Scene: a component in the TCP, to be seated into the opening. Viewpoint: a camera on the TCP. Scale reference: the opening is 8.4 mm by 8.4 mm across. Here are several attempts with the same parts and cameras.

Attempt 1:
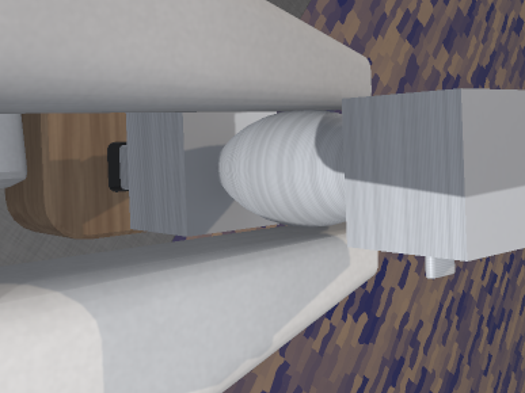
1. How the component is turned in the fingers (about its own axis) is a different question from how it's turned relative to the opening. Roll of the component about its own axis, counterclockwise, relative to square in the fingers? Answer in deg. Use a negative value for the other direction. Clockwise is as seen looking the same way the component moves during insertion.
0
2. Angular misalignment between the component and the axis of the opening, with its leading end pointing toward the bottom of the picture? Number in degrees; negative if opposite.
0
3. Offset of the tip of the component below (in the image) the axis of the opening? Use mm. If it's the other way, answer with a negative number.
0.0
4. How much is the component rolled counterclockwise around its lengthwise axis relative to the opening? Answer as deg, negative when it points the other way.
0
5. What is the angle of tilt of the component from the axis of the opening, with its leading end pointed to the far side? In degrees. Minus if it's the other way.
0
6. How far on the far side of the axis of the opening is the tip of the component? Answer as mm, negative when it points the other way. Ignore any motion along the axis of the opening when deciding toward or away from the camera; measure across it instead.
0.0

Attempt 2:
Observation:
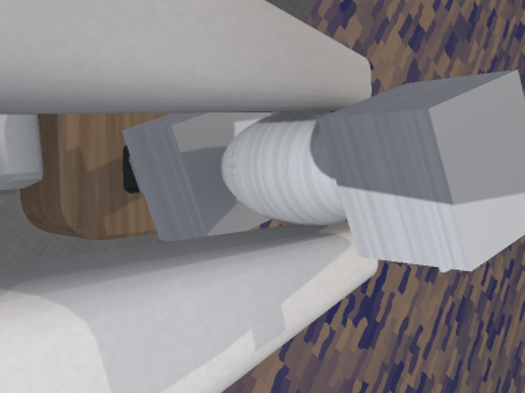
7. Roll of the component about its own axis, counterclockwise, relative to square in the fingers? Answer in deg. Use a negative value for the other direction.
17
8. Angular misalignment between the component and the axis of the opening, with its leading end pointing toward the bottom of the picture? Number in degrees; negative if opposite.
1
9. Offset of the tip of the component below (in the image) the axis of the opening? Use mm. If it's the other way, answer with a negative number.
0.1
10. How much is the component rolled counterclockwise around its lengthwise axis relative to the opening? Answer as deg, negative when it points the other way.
17
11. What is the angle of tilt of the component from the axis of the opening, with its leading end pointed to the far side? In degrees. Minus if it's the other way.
3
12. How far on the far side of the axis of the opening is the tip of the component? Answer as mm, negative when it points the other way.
0.2

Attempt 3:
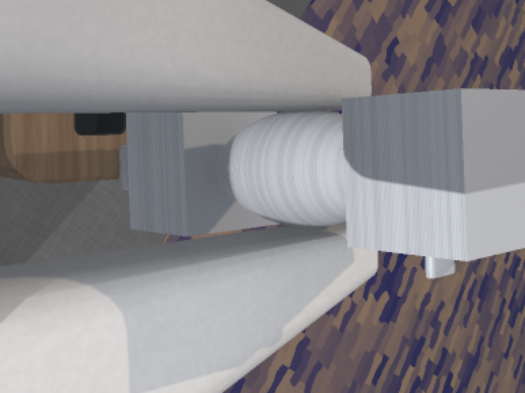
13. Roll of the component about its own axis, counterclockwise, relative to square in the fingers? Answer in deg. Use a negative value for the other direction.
0
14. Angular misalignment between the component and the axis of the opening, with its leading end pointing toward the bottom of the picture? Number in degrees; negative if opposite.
2
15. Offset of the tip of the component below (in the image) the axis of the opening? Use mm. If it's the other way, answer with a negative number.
9.7
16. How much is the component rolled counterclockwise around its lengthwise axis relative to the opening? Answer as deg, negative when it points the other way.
0
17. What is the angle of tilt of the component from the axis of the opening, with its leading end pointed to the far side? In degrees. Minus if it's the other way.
-2
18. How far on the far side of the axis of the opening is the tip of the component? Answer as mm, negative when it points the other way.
6.9
